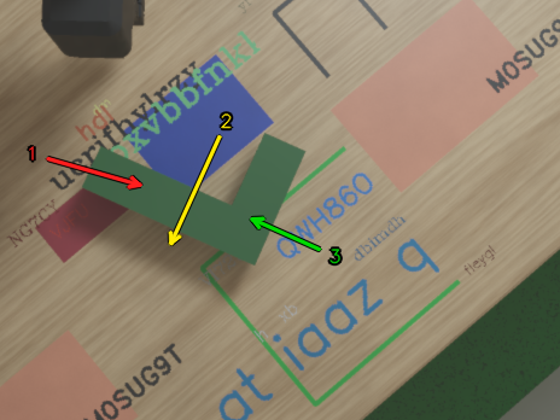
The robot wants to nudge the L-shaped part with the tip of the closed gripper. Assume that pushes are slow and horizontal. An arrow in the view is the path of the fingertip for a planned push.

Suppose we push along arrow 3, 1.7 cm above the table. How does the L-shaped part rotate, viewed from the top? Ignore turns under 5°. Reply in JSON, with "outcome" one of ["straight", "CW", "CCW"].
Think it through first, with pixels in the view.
The push goes from [319, 249] to [252, 219].
In the view, it goes mostly left.
The center of mass is at [204, 198].
The push's line passes through the center of mass.
Pushing left, through the center of mass, slides it with almost no turn.
Answer: {"outcome": "straight"}
